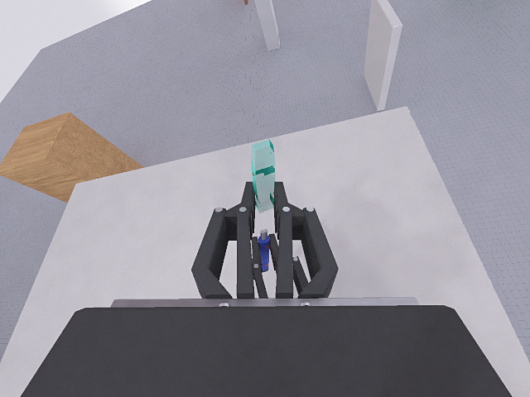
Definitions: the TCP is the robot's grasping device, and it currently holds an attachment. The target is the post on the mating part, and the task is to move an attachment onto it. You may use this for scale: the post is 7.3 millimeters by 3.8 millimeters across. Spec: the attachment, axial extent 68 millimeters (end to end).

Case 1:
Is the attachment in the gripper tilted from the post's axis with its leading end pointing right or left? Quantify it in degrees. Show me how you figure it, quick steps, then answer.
Leading end at (264,205)
50 mm back along its center line: (263,165)
If it were straight, that would be at (264,162)
The difference has a component of 1.3 px left
At about 1.57 px/mm, that's 1.3 / 1.57 = 0.8 mm
Its tail end leans asin(0.8 / 50) = 1° that way, so its leading end points right
=> 1 degree right
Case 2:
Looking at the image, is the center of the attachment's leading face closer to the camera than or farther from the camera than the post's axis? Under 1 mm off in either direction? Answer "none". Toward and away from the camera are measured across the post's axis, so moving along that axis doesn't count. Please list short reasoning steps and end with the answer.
Leading end at (264,205), post at (263,230)
Gap along the axis ≈ 50.4 mm
Pushed straight on, it lands at (264,234)
Its miss has a component of 3.3 px closer to the camera
Scale that way ≈ 0.89 px/mm
Offset = 3.3 / 0.89 = 3.7 mm
=> Closer
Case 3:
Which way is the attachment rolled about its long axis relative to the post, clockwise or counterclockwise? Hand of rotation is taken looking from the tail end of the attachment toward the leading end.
Counterclockwise
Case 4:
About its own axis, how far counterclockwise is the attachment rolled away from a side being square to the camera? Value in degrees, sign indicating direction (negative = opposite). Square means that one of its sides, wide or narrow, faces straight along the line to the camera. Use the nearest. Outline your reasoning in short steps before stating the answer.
Across its leading end, its midline runs from (257,208) to (272,202)
Square to the camera, that would run from (256,206) to (272,205)
So it's rolled about 23° counterclockwise
=> 23
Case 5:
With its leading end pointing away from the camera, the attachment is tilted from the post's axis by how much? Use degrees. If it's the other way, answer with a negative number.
4
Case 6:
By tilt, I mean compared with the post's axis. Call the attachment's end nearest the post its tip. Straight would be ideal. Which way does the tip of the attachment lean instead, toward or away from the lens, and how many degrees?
Away from the lens, 4°
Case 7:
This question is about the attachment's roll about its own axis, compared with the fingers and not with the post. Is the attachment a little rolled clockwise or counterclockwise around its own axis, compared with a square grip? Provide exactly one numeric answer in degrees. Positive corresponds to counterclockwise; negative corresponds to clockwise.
24
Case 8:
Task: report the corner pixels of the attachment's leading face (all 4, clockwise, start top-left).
(254,204), (269,198), (274,207), (259,213)
